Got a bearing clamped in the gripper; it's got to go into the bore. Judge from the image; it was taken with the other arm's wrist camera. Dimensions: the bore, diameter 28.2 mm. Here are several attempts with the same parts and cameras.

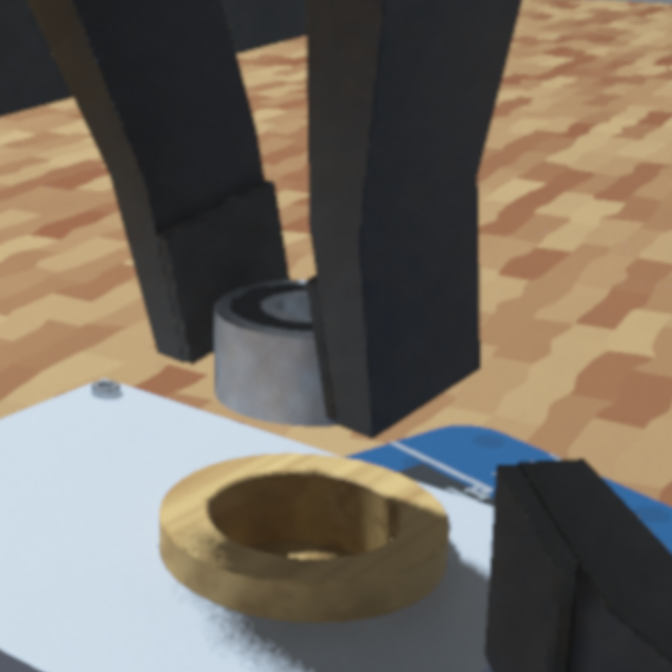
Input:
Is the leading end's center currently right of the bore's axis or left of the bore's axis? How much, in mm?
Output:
0.2 mm left
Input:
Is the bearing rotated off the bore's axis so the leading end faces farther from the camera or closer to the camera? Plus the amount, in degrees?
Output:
1° closer
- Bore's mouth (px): [303, 511]

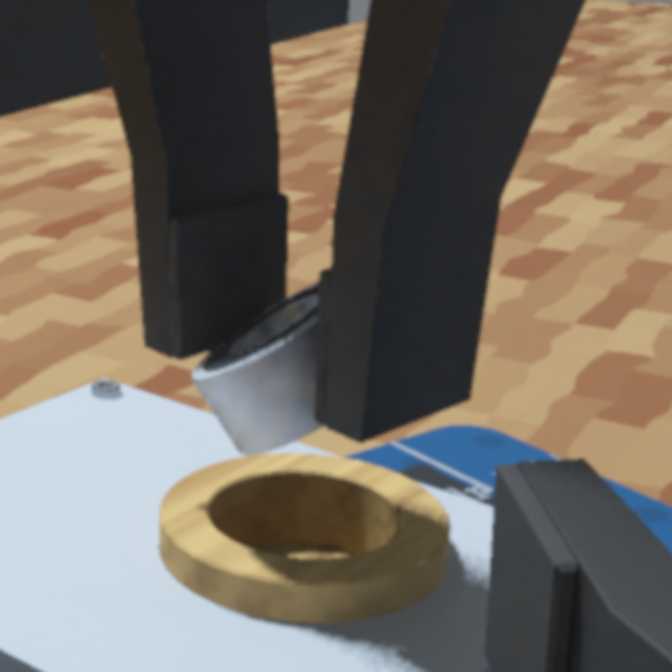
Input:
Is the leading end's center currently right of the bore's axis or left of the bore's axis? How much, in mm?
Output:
1.3 mm right
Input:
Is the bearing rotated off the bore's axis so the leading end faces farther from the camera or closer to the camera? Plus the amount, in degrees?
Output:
5° closer
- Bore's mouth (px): [303, 511]

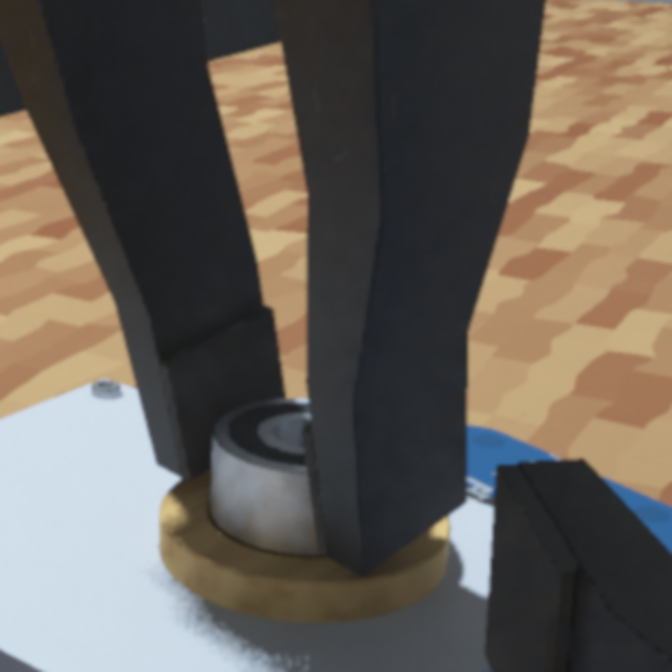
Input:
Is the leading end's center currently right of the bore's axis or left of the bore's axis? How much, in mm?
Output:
0.1 mm left
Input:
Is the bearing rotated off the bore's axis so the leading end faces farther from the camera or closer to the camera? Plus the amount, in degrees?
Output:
0°
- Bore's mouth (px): [303, 511]

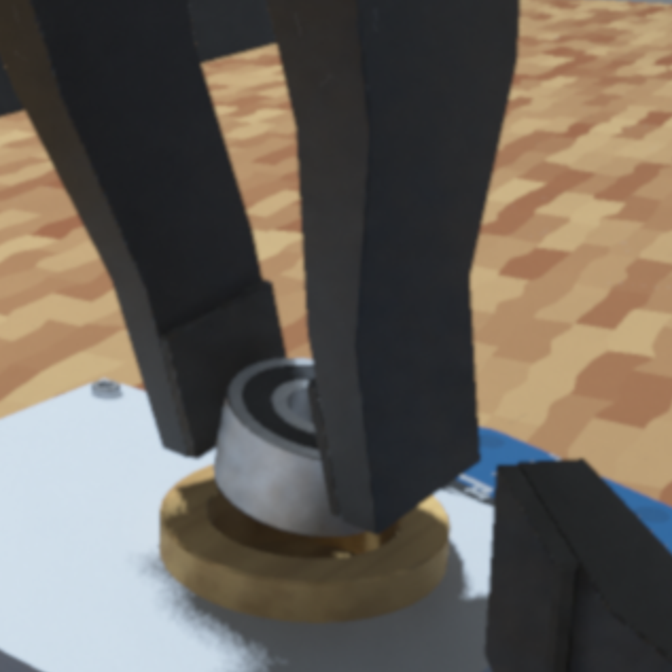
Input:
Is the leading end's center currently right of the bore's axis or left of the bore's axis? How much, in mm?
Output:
0.1 mm left
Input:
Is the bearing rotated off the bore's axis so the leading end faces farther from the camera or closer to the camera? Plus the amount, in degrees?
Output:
8° farther
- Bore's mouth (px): [303, 511]

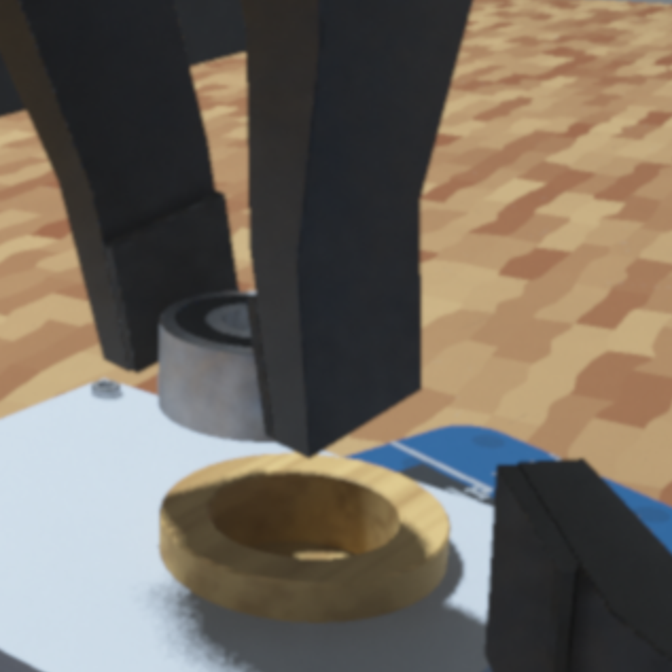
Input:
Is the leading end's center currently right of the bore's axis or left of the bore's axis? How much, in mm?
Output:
8.0 mm left
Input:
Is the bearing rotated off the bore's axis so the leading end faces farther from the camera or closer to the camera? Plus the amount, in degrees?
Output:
0°
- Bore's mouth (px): [303, 511]

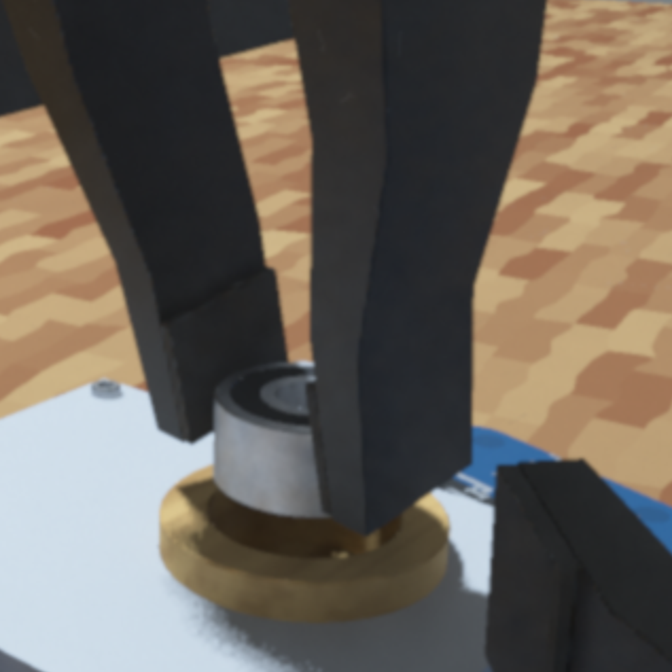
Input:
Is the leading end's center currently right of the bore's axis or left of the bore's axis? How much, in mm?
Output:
0.0 mm
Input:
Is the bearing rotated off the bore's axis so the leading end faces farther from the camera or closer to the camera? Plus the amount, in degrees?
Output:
0°
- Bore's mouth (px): [303, 511]

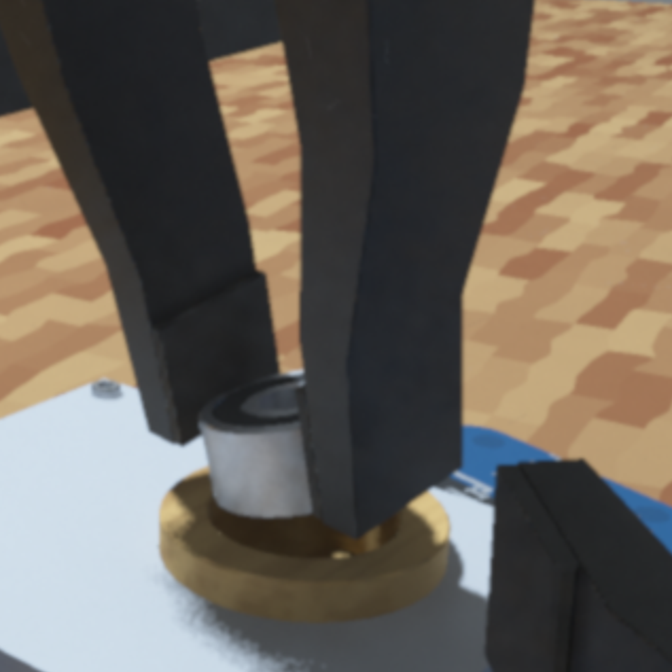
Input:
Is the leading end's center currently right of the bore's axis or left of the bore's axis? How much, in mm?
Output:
0.1 mm right
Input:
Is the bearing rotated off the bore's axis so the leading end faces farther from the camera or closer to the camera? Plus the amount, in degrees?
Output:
4° closer
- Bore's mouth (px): [303, 511]

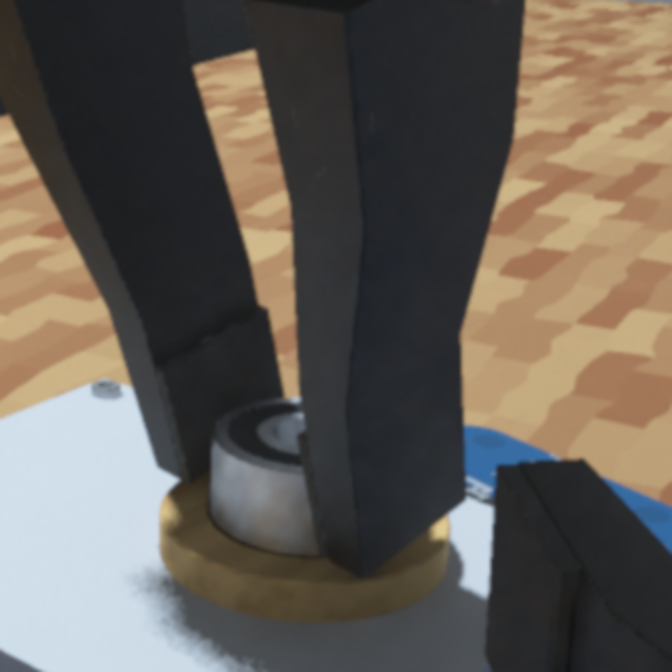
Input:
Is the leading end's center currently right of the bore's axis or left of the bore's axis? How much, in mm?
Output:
0.1 mm left
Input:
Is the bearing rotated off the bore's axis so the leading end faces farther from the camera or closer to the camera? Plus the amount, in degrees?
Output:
0°
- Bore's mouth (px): [303, 511]
